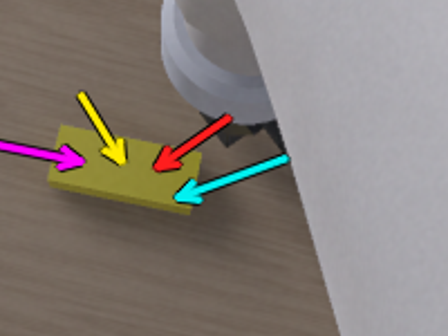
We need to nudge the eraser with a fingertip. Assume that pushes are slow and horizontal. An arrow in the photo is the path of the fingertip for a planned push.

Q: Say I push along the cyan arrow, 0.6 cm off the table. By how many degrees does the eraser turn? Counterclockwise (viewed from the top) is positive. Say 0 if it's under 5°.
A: -14

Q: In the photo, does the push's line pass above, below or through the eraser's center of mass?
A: Below it

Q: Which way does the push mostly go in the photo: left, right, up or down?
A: left

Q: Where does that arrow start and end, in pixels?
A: From (285, 158) to (179, 197)
